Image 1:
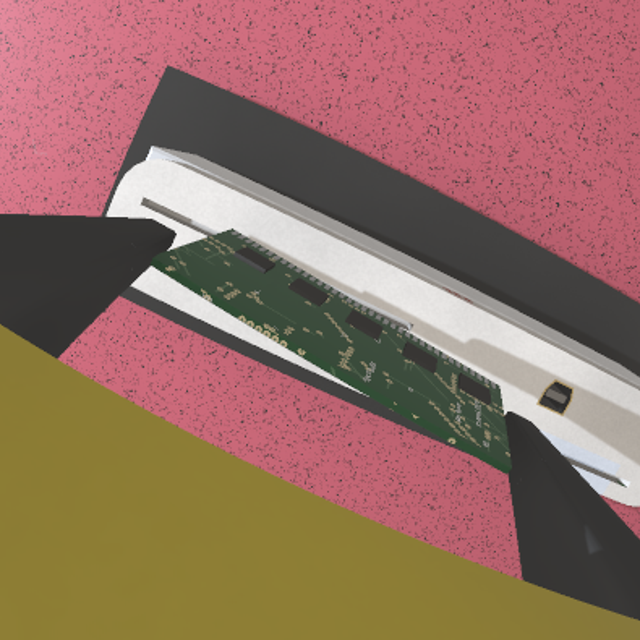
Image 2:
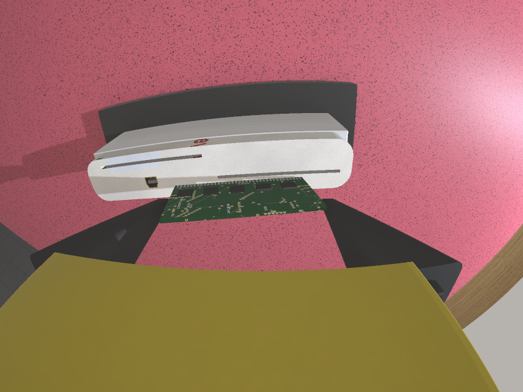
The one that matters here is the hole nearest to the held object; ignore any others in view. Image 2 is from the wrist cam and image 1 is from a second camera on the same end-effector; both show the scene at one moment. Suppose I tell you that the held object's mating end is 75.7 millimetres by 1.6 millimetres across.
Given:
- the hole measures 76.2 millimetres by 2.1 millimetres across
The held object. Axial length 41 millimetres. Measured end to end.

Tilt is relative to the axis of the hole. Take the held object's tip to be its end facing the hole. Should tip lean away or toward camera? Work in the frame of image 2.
toward

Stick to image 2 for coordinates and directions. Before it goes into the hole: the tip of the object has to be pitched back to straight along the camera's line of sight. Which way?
Toward the lens

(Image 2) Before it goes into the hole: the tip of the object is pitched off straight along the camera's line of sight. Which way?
Away from the lens

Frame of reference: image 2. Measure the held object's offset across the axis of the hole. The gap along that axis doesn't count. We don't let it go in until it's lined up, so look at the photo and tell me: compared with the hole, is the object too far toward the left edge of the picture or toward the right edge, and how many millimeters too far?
Toward the left edge, 24.1 mm

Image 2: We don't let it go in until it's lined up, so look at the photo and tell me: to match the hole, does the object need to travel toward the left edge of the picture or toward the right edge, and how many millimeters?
Toward the right edge, 24.1 mm

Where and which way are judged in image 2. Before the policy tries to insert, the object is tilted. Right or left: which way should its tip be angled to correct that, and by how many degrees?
Right, 8 degrees

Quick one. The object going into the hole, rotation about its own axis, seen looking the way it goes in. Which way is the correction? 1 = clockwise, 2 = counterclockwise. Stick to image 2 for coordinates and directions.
2

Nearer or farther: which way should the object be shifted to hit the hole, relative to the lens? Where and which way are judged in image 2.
Nearer

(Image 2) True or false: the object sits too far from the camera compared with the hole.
True
